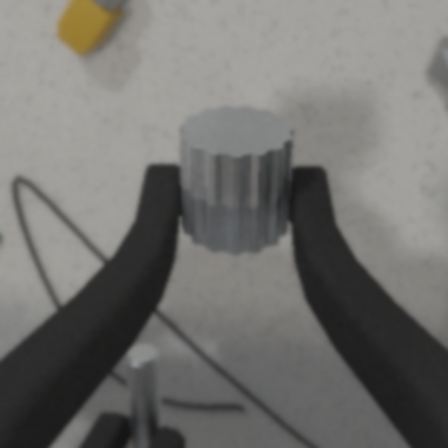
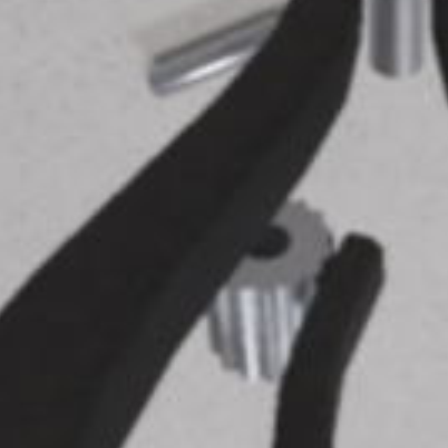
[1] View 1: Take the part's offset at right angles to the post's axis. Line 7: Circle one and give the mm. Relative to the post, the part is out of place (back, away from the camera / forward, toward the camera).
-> Forward, toward the camera, 4 mm
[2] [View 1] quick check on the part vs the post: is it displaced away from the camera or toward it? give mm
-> toward the camera, 4 mm
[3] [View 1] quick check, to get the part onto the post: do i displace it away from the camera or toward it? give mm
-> away from the camera, 4 mm
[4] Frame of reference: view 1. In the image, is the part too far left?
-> No
